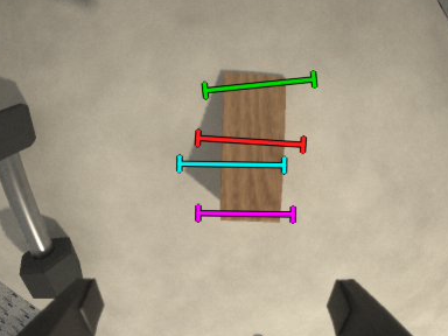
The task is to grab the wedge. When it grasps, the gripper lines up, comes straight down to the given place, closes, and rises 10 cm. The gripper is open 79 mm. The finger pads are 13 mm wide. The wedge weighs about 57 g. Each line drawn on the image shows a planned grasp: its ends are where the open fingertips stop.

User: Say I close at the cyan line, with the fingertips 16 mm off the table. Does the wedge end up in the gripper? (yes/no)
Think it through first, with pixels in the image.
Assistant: Open fingertips: (179, 163) and (284, 165)
Way in: clear.
The fingers overlap it by 11 mm from their tips.
Width at the pads: 44 mm
Once gripped, the pads press on it head-on.
Weight: about 57 g
Center of mass: (251, 163), 1 mm horizontally from the middle of where it's gripped
The pads can hold that.
Answer: yes
